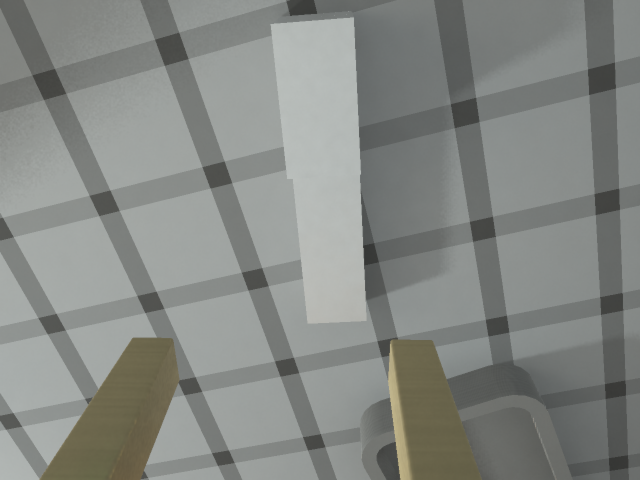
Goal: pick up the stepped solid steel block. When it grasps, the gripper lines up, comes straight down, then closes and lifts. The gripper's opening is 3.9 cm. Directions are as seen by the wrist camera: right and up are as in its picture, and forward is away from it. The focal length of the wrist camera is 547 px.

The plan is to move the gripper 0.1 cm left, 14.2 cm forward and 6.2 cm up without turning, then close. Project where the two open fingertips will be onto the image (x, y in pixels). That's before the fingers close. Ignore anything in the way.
[258, 149] and [346, 149]

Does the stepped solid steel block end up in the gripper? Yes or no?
No

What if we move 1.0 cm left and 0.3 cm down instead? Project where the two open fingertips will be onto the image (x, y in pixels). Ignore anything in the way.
[120, 377] and [332, 379]

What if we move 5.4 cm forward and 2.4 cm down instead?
[226, 402] and [364, 403]

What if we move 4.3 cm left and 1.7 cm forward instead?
[0, 340] and [179, 341]

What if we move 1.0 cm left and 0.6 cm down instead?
[121, 394] and [333, 396]
